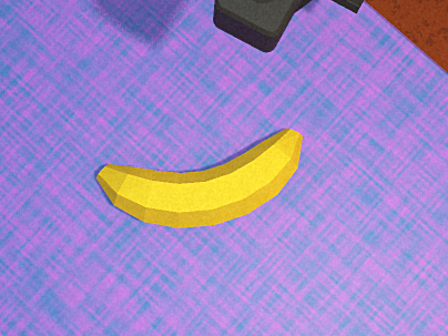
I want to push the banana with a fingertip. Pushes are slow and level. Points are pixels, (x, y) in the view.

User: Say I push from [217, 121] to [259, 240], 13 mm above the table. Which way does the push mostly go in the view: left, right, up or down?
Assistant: down

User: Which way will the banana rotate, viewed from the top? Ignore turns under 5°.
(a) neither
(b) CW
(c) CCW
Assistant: b
